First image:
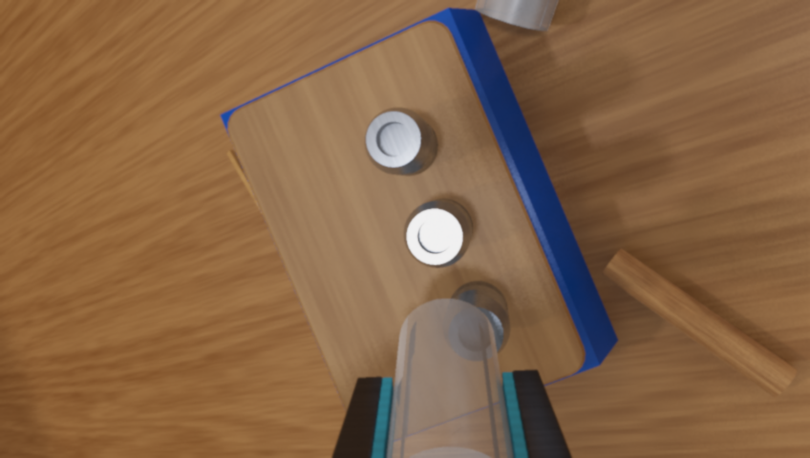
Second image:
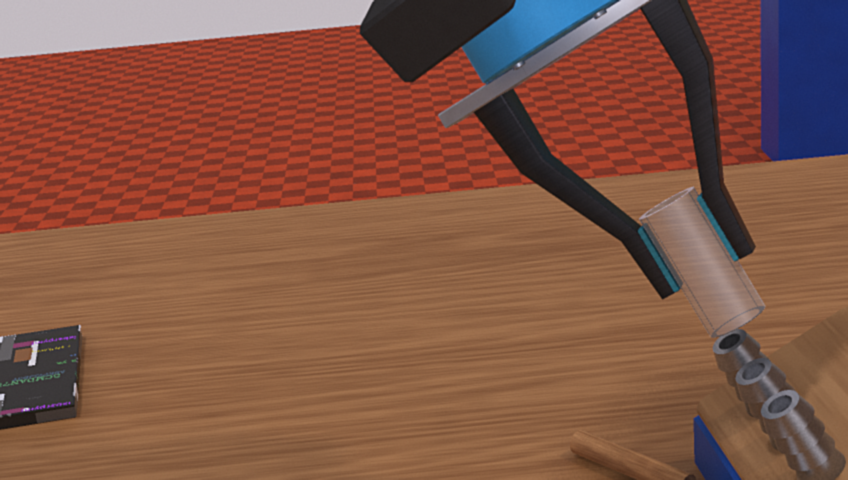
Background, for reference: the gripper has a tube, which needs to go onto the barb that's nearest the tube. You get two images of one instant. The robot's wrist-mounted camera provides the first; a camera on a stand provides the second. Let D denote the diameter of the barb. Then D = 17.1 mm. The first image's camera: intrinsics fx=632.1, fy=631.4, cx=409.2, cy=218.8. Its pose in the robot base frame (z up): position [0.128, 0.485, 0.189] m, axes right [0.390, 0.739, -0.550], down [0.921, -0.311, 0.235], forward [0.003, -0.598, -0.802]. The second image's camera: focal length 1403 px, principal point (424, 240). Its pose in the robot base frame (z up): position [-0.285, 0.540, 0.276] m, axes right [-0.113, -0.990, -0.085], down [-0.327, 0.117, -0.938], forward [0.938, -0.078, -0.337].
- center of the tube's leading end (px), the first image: (446, 339)
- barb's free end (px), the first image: (475, 334)
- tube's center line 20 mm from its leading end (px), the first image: (448, 392)
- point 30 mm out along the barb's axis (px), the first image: (472, 370)
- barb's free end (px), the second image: (729, 341)
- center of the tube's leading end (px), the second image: (737, 321)
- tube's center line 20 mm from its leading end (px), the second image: (708, 273)
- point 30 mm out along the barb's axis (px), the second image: (688, 277)
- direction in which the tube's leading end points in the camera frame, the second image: [0.52, 0.85, 0.03]
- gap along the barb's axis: 6.3 mm
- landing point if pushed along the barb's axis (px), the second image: (746, 334)
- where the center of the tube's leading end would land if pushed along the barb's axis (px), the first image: (448, 333)
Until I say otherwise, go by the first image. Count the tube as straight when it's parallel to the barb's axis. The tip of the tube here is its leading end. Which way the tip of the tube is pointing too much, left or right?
It points too much to the left.
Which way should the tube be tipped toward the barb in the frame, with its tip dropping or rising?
dropping
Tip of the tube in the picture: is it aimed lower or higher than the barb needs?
higher
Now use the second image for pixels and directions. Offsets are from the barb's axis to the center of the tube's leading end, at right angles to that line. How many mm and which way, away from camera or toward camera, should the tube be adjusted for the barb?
2.2 mm away from the camera.
